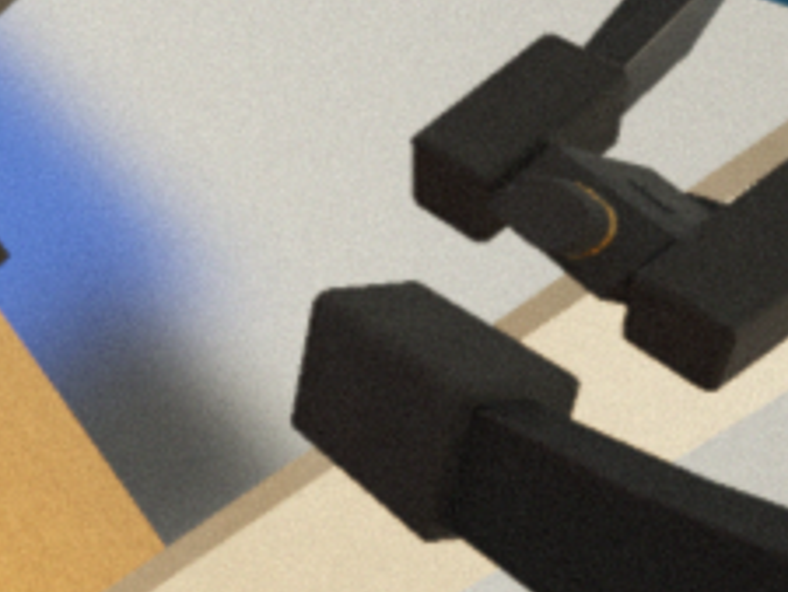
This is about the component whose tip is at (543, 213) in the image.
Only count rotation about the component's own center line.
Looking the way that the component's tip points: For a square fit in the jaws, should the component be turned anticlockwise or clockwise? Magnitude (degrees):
Clockwise, 7.6°
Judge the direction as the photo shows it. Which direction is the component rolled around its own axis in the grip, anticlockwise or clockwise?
Clockwise
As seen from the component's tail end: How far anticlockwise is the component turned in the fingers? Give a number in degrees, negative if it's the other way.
7.6
